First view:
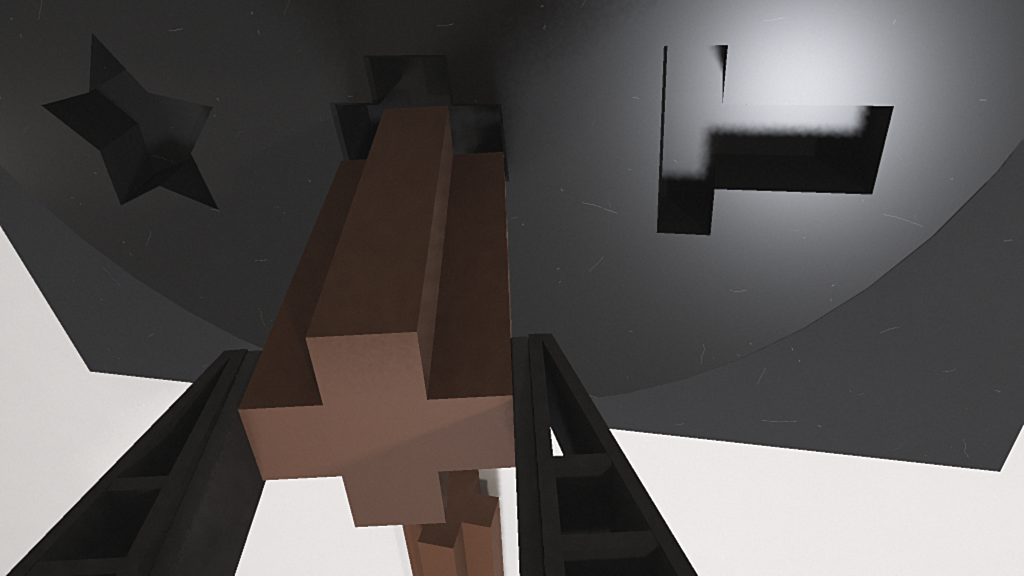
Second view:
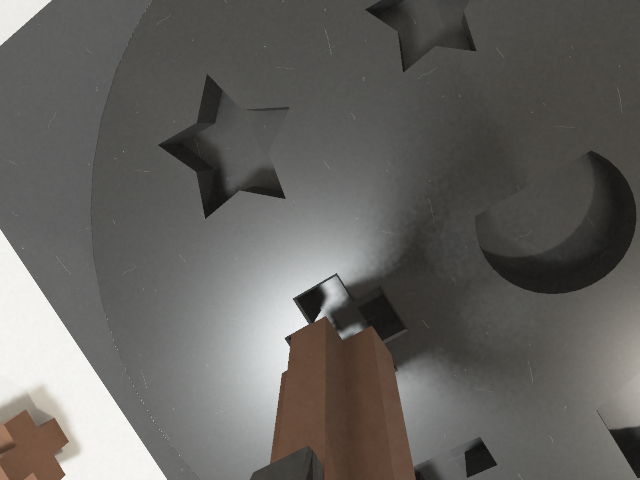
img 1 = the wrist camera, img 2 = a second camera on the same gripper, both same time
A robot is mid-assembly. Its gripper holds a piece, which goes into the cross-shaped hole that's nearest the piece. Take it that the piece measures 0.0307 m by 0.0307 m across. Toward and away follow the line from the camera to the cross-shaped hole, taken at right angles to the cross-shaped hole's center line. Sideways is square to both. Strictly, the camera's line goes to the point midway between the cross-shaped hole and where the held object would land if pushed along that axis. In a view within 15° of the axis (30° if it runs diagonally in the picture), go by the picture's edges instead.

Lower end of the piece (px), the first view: (425, 184)
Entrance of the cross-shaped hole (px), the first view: (419, 142)
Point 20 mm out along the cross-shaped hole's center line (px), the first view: (384, 192)
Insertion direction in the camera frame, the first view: [0.22, -0.61, 0.76]
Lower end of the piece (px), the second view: (336, 364)
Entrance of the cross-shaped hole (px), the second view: (344, 334)
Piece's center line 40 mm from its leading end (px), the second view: (338, 466)
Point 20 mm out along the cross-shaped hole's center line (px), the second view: (333, 360)
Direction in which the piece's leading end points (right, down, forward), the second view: [0.00, -0.36, 0.93]
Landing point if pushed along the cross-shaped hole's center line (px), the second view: (342, 350)
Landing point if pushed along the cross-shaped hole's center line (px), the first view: (441, 158)
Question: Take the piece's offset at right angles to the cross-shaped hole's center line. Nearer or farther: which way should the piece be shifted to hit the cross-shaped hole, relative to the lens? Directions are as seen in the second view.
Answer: Nearer
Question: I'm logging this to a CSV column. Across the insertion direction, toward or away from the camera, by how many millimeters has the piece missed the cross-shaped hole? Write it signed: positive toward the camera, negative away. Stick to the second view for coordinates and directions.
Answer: -5.3
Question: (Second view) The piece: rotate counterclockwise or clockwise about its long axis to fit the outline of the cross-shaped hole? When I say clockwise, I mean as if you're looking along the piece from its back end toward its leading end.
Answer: Counterclockwise
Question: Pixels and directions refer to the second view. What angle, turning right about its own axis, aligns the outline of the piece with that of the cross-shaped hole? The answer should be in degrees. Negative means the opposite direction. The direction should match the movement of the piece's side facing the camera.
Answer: -2
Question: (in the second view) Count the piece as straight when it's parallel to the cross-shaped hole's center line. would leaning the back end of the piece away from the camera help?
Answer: no
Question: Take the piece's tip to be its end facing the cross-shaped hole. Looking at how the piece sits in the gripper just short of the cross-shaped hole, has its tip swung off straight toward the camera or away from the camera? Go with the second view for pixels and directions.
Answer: Its tip has swung 6° toward the camera.
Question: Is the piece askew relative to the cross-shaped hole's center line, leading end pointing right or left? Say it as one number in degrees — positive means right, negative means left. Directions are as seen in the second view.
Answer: -14
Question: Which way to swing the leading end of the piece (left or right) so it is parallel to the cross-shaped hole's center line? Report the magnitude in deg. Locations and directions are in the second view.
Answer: Right, 14 degrees
